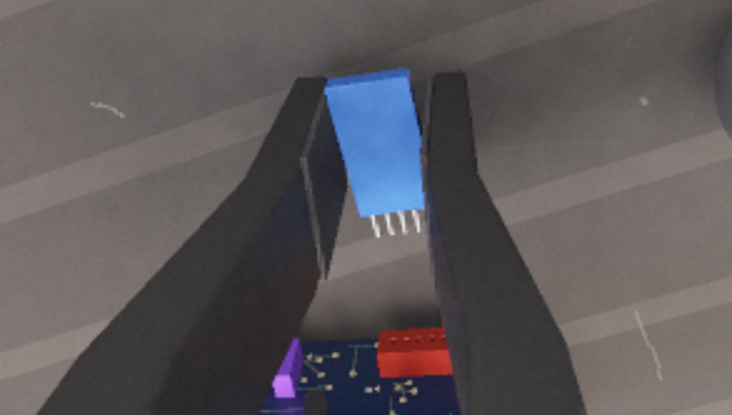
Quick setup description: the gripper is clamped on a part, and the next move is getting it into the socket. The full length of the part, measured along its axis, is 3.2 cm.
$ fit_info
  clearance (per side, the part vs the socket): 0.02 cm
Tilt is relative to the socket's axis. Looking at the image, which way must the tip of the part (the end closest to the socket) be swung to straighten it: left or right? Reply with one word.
left
